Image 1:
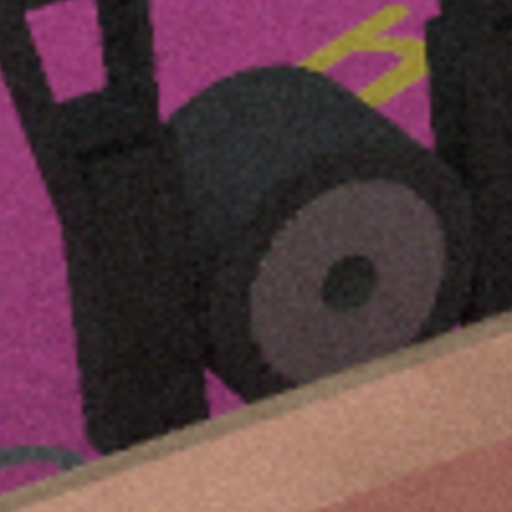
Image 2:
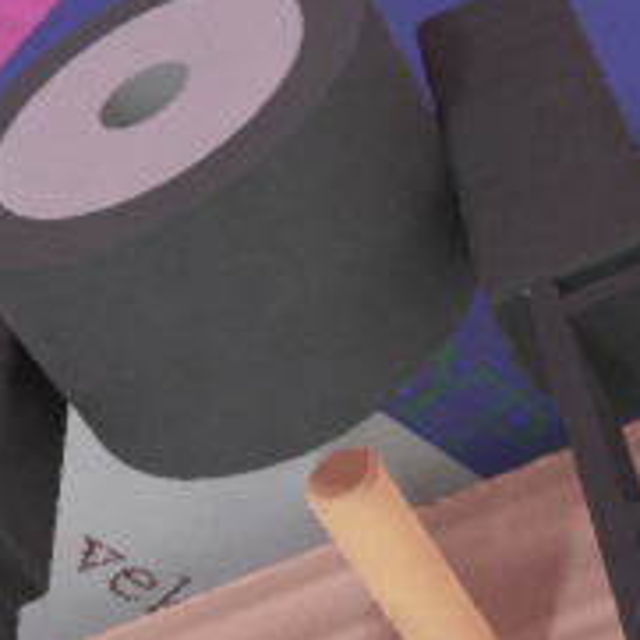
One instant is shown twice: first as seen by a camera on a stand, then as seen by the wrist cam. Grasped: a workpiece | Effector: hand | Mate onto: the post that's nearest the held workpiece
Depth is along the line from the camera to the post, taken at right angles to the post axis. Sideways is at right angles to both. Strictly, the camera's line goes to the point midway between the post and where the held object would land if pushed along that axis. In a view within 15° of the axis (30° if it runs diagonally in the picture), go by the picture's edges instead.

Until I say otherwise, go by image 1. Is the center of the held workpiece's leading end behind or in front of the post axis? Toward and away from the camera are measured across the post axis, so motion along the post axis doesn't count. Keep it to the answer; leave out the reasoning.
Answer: Behind
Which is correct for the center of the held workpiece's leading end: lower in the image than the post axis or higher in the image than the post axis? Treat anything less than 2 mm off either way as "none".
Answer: Higher
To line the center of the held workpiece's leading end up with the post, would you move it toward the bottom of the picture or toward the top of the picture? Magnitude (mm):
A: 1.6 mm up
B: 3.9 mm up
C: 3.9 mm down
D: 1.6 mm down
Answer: C
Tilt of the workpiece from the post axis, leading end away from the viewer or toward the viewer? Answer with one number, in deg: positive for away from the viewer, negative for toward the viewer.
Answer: 0.0
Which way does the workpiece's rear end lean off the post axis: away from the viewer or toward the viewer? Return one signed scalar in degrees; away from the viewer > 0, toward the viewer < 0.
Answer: 0.0
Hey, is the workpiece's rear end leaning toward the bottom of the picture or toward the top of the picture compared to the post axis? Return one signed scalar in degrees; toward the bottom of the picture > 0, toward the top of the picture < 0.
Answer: 0.0
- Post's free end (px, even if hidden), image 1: [405, 381]
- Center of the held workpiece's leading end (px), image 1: [349, 285]
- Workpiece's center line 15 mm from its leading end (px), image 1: [275, 225]
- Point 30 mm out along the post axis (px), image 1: [254, 256]
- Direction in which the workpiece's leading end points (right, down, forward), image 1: [0.47, 0.34, -0.82]
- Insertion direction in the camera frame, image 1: [0.47, 0.34, -0.82]
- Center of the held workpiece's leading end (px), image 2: [284, 308]
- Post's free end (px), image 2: [338, 473]
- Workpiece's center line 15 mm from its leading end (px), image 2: [182, 154]
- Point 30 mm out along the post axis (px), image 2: [147, 193]
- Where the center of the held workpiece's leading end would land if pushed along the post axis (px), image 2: [387, 465]
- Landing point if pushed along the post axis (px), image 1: [439, 358]
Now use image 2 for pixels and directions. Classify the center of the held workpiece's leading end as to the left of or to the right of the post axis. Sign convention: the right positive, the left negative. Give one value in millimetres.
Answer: 3.5
